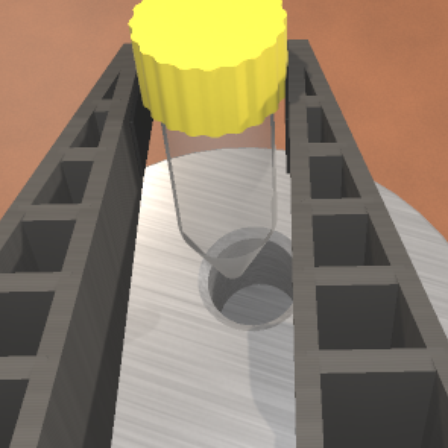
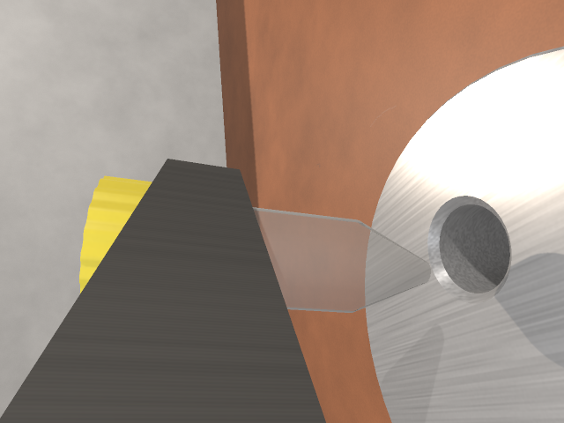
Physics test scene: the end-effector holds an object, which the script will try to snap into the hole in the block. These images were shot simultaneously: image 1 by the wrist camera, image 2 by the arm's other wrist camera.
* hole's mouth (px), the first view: (252, 276)
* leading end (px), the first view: (232, 268)
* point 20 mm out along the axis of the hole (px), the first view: (247, 238)
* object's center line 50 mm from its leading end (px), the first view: (215, 96)
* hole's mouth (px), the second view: (464, 249)
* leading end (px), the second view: (424, 272)
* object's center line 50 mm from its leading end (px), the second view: (192, 251)
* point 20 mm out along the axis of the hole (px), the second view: (391, 255)
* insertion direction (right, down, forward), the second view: [0.93, -0.04, 0.37]
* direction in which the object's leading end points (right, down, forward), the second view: [0.96, 0.11, 0.25]
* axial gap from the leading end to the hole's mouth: 11.0 mm
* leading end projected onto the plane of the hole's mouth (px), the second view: (462, 268)
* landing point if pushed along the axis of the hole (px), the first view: (236, 288)
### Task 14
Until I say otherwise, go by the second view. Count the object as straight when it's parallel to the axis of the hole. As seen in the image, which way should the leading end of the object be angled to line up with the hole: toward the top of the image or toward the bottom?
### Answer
top
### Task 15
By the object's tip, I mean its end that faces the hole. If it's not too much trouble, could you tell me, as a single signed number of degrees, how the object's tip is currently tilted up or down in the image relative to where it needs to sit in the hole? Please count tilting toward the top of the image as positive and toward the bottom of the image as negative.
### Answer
-9.5°
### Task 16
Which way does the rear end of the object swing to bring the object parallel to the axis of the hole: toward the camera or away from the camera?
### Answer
toward
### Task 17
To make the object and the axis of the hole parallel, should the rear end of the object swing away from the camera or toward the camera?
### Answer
toward
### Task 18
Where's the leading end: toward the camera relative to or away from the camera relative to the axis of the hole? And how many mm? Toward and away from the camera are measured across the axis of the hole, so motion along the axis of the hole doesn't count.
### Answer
away, 1.4 mm
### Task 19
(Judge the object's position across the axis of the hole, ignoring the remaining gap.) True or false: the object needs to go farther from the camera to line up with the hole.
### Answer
False
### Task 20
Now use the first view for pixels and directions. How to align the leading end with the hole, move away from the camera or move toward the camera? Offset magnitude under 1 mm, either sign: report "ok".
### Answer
away
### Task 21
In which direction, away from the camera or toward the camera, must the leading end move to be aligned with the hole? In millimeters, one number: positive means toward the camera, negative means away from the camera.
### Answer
-2.0
